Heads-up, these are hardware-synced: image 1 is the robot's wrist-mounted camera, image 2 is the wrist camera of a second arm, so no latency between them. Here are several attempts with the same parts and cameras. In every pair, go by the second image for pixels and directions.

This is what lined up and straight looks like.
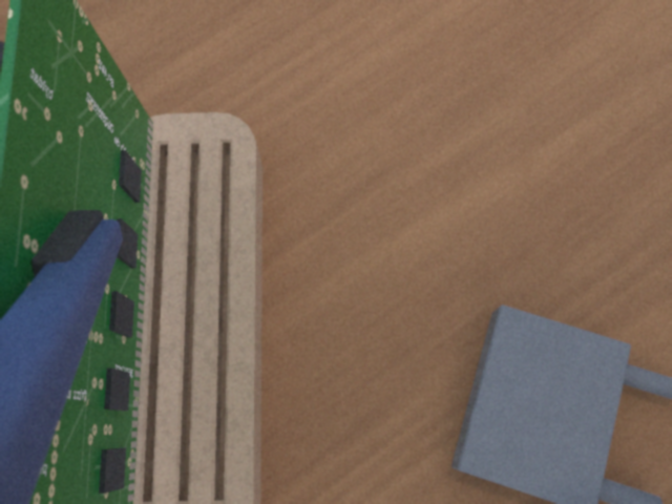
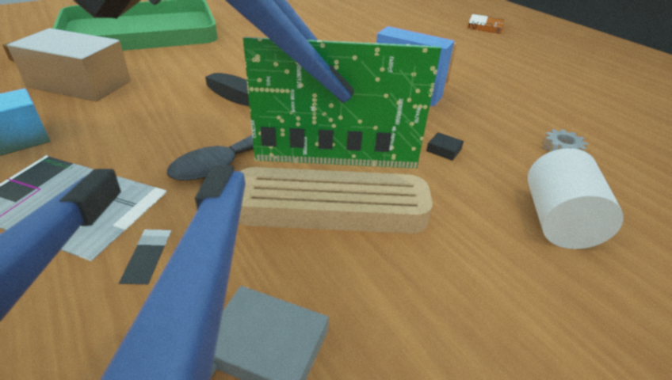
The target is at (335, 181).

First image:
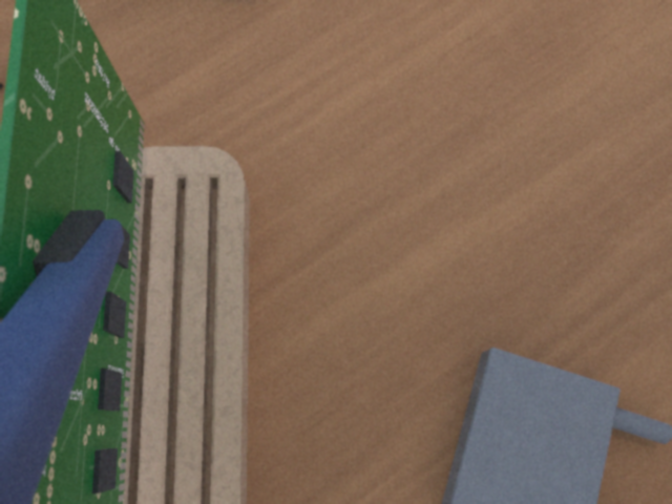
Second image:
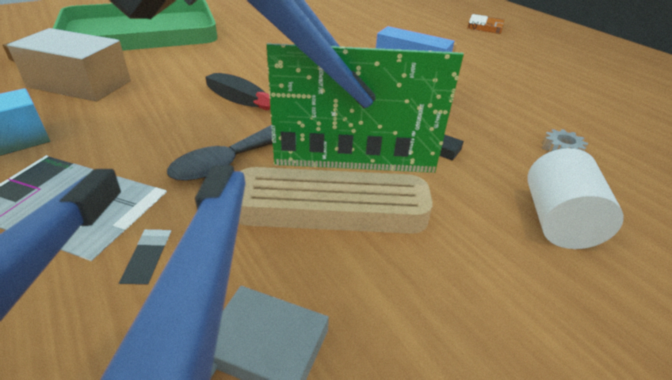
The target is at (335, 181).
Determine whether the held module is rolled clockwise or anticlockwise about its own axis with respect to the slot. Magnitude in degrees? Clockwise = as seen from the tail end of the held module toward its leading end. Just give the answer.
0.0 deg
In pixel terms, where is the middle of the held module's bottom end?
(354, 168)
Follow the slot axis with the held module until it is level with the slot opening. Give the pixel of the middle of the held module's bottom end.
(353, 182)

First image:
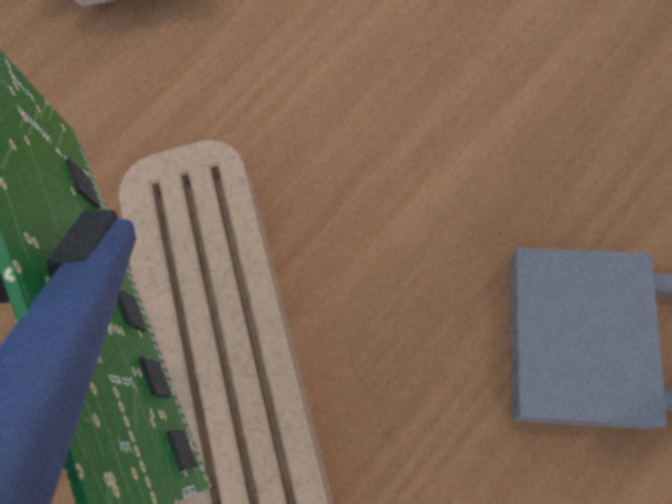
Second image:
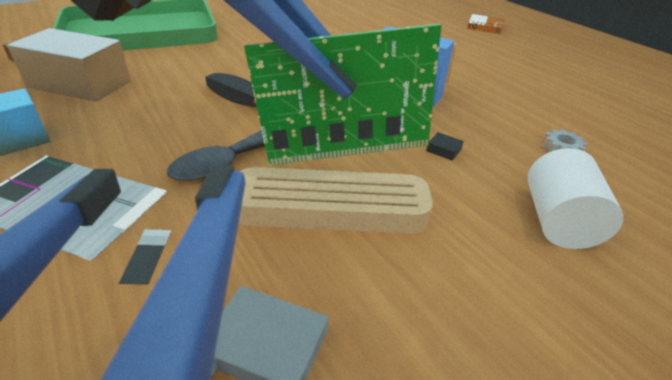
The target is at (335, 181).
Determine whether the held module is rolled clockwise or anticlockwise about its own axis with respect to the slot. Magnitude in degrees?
8.8 deg anticlockwise
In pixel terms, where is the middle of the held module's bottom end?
(349, 154)
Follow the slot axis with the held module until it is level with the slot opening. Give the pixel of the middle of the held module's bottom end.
(347, 177)

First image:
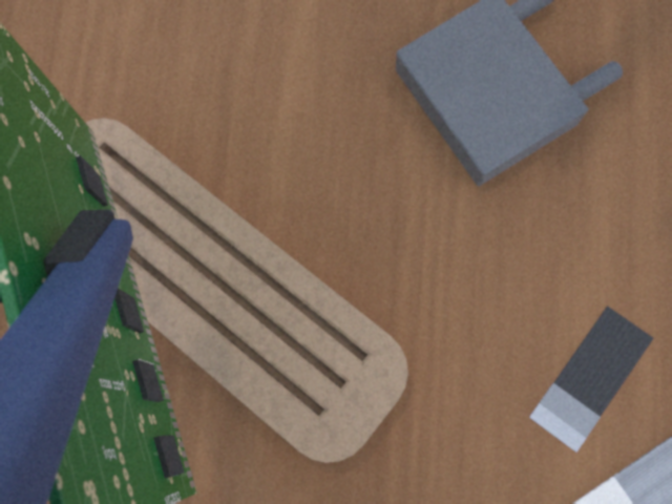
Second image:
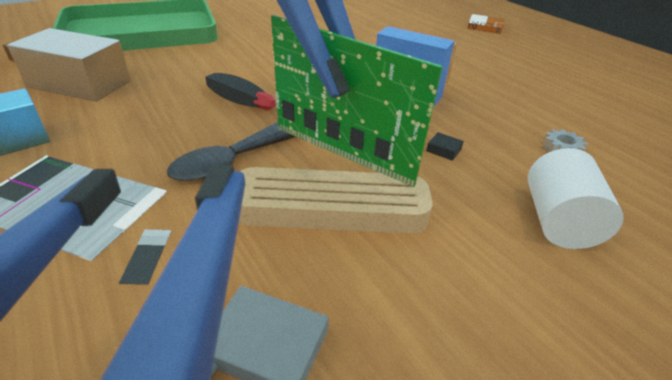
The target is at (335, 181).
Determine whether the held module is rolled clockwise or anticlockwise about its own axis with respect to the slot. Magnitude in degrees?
31.1 deg clockwise
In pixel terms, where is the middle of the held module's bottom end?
(342, 155)
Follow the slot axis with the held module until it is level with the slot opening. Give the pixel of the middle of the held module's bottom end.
(341, 175)

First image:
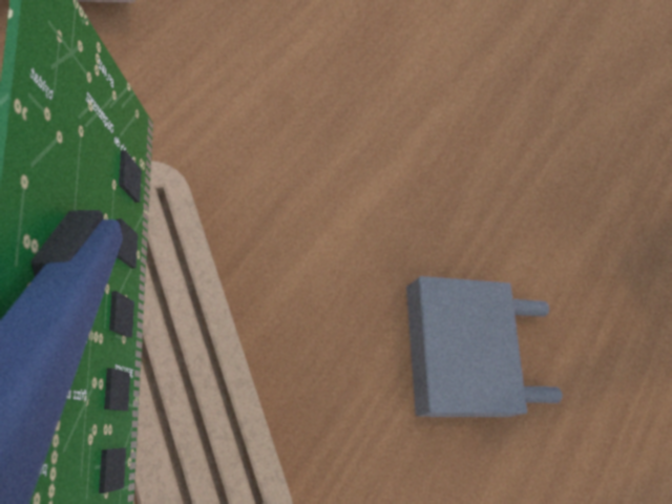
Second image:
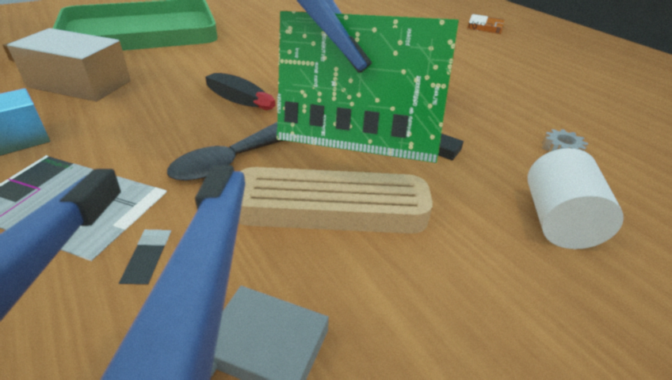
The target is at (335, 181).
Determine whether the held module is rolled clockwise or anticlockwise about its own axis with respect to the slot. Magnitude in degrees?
18.9 deg clockwise
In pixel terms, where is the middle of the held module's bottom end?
(352, 150)
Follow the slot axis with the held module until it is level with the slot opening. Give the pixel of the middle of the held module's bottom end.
(349, 182)
